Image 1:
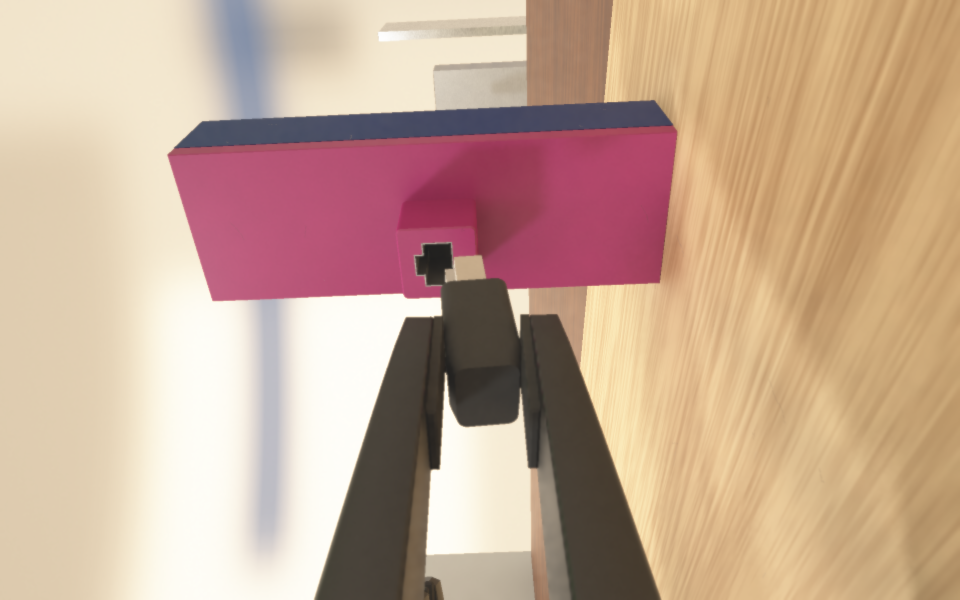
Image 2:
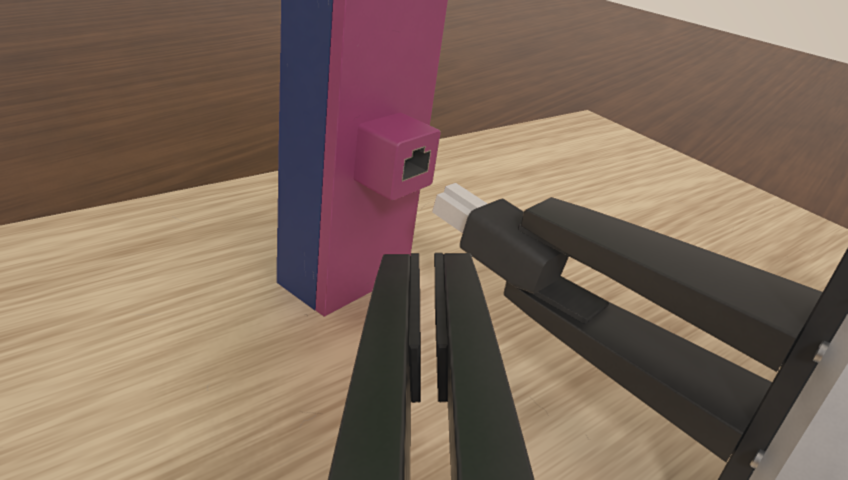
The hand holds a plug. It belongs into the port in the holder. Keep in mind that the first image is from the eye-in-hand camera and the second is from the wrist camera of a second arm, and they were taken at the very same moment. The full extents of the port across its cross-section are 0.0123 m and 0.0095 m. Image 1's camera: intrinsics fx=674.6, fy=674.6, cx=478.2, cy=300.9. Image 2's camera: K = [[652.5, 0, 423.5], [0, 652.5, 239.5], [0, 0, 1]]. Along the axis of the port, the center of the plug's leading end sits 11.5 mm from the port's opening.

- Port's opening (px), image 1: (438, 264)
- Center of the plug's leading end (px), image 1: (468, 276)
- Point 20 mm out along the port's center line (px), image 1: (434, 306)
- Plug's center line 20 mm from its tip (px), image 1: (476, 325)
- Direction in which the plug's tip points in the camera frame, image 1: [-0.10, -0.57, 0.82]
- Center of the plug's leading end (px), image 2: (445, 198)
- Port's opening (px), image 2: (416, 165)
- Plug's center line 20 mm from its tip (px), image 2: (493, 230)
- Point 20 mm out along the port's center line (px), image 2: (465, 189)
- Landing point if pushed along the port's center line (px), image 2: (419, 185)
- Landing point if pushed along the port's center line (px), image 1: (468, 253)
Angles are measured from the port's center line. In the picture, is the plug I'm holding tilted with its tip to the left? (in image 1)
Yes
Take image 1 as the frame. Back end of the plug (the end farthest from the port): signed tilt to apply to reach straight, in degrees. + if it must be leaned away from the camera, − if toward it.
-2°
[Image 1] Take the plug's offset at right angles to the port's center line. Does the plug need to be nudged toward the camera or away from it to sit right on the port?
Away from it
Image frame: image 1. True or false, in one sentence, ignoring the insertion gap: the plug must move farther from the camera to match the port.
True, it must move farther from the camera.
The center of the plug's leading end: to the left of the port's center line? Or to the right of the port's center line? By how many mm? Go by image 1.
8 mm right
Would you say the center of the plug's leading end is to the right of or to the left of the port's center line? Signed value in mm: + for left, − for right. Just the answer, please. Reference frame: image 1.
-8
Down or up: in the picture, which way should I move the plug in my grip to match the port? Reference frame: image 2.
up
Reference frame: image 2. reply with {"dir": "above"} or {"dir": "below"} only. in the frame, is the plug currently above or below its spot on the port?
{"dir": "below"}
